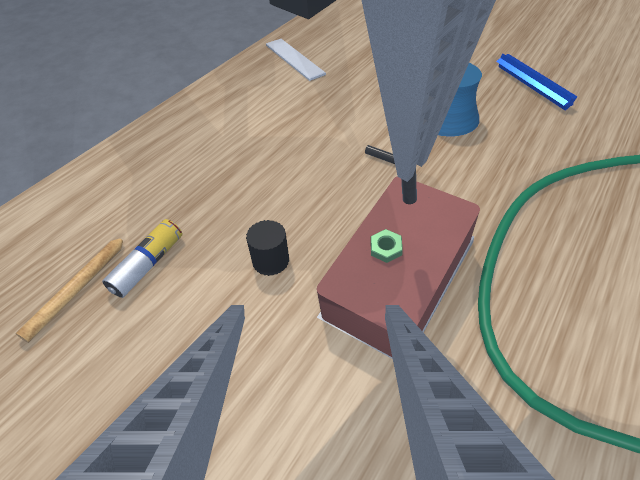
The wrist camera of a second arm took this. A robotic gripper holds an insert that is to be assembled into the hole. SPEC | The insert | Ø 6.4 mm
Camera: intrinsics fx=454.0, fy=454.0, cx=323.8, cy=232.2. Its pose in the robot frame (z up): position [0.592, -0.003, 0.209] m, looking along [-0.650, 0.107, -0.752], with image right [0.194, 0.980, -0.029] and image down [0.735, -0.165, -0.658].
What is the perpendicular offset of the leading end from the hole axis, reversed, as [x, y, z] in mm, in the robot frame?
[2.7, -10.8, -0.9]
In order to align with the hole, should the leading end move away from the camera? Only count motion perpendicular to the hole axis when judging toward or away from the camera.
no
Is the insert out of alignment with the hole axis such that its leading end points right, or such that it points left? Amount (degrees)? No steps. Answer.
right, 6 deg
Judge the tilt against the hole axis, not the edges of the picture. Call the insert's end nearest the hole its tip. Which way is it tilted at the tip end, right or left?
right
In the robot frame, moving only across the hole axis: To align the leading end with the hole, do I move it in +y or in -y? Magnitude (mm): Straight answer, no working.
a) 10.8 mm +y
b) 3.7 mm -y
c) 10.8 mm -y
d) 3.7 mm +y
c
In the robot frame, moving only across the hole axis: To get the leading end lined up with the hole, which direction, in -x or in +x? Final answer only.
+x
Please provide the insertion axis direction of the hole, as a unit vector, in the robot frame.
[-0.07, 0.06, -1.00]
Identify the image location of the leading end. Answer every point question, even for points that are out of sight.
(409, 199)
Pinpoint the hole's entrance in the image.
(386, 242)
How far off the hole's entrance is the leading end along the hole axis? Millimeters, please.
26.6 mm
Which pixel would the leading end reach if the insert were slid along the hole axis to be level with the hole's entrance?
(405, 234)
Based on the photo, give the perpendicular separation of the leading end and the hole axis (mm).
11.1 mm
